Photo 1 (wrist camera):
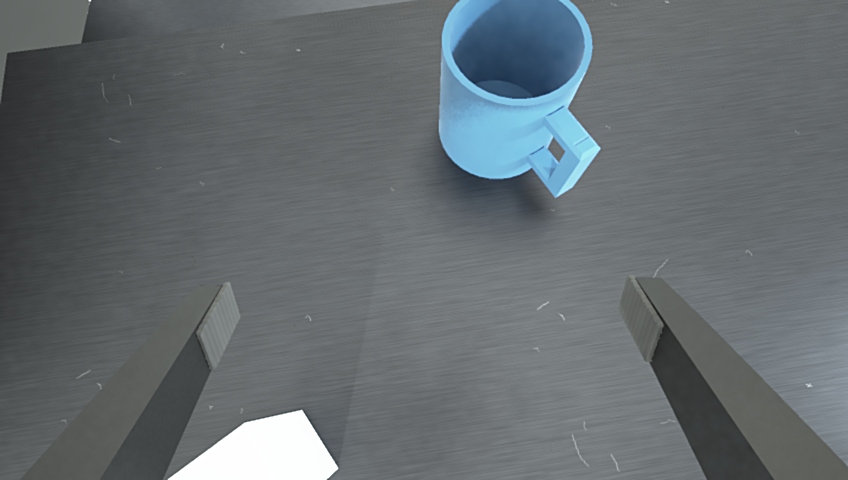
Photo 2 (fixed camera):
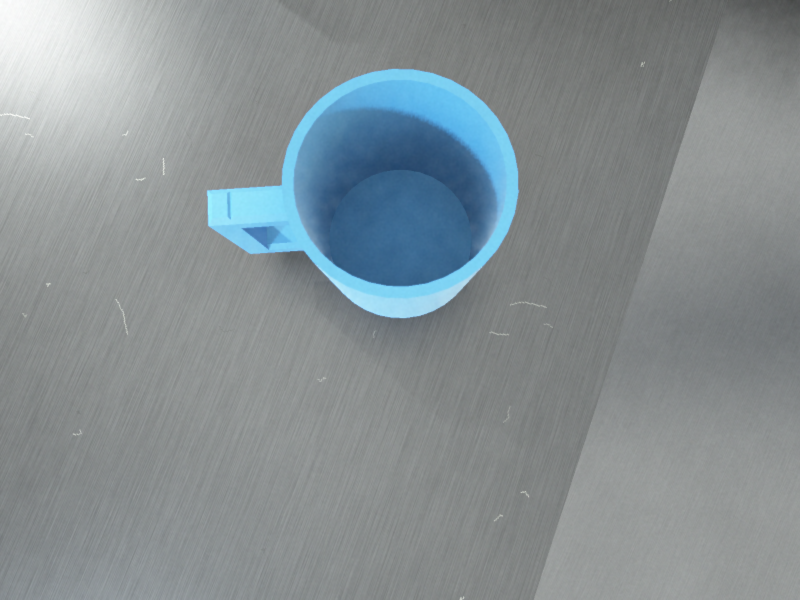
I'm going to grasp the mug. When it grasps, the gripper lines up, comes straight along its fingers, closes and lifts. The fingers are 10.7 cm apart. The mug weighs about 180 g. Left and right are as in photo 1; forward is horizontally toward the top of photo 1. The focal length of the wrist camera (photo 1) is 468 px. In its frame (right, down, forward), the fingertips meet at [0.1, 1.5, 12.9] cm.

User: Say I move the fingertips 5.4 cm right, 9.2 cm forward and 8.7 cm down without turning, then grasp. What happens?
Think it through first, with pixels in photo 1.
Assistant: Open fingertips: [429, 149] and [639, 145]
Their height above the table: 5.0 cm
Way in: clear.
The fingers overlap it by 2.2 cm from their tips.
Width at the pads: 1.6 cm
Once gripped, the pads press on it head-on.
Weight: about 180 g
Center of mass: [508, 104]
The pads can hold that.
Answer: It's held firmly, and lifts cleanly.

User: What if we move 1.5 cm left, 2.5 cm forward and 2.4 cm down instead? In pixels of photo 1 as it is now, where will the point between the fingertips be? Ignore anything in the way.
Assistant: [384, 235]

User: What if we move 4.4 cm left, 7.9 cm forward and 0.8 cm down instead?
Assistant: [298, 71]

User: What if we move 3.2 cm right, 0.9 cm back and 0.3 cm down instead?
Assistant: [544, 329]

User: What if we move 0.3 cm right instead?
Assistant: [437, 295]

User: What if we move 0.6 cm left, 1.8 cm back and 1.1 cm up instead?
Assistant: [404, 360]

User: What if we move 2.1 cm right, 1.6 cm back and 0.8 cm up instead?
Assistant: [512, 355]

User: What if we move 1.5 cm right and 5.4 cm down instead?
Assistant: [467, 320]

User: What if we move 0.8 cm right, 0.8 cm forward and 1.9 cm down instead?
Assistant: [454, 280]
